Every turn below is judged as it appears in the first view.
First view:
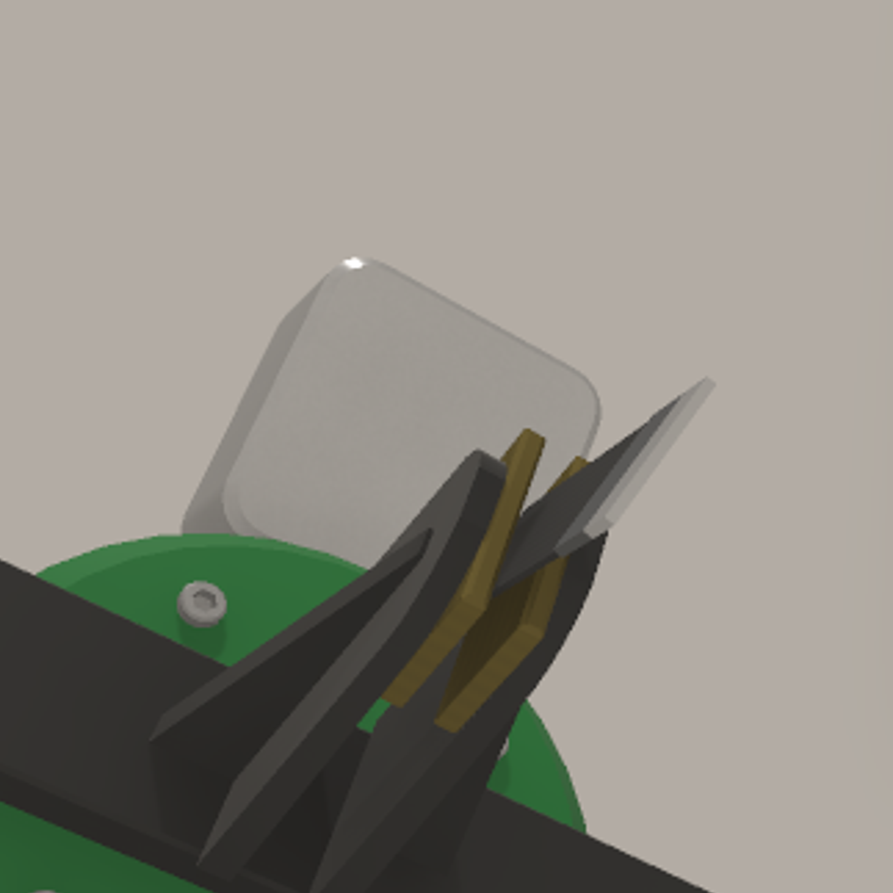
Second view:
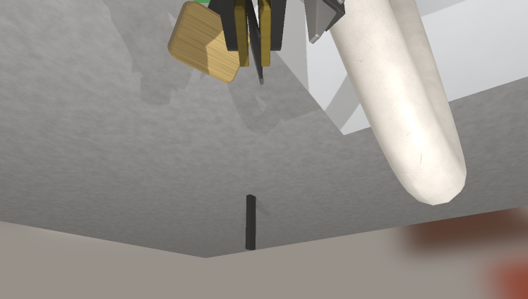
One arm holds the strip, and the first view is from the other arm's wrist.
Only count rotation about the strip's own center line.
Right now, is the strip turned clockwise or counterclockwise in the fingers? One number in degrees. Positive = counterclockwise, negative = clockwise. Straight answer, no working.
-11.9
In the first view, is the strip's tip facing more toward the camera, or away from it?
Toward
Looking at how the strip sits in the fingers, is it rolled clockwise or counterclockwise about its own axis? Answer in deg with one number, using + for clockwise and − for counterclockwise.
11.9
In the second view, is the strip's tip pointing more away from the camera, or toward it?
Away
